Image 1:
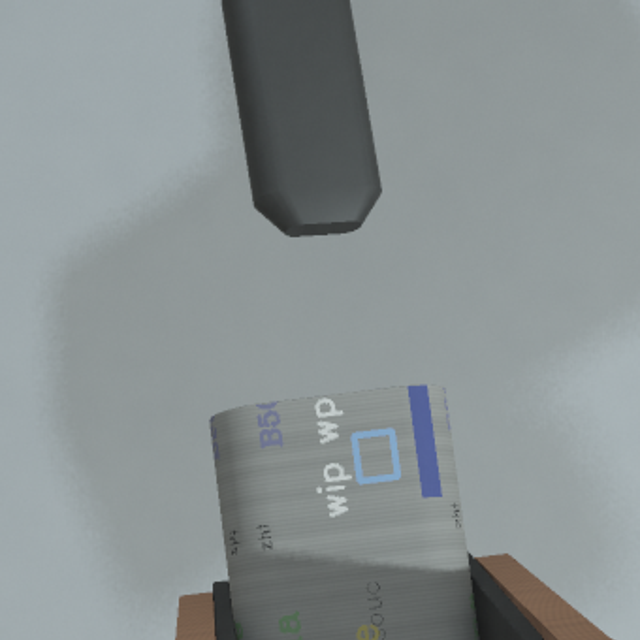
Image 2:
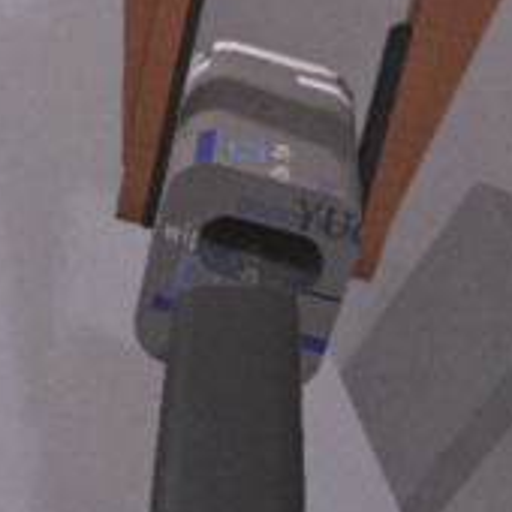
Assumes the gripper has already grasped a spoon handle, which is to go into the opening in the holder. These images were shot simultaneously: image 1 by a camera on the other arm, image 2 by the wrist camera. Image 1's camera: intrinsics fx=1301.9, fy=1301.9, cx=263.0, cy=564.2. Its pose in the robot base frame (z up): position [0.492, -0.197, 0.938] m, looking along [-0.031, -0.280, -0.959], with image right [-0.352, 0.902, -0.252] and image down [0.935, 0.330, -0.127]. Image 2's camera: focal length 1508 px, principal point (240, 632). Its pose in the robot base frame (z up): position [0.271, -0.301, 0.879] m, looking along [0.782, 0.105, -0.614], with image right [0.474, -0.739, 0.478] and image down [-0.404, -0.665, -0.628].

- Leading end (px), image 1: (323, 229)
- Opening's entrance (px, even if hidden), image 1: (318, 413)
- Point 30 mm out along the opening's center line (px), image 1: (288, 184)
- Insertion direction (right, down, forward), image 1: [0.12, 0.99, -0.07]
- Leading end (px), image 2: (235, 299)
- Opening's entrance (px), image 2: (260, 255)
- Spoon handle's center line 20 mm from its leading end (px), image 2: (232, 374)
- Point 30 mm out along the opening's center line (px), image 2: (253, 349)
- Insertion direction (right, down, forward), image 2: [0.04, -0.61, 0.79]
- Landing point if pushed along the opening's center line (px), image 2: (242, 231)
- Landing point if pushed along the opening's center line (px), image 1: (346, 406)
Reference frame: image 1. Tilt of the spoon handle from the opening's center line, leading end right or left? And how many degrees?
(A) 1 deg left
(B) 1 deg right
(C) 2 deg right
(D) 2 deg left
C
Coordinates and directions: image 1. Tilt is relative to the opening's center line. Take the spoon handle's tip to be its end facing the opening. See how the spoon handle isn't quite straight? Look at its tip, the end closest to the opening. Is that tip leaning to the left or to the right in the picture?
Right
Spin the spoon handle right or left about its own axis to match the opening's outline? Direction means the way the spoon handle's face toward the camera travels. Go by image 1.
Left
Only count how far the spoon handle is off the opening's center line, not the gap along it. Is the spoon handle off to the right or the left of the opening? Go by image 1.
It's off to the right.
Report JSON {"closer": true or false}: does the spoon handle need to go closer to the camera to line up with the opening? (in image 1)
{"closer": false}
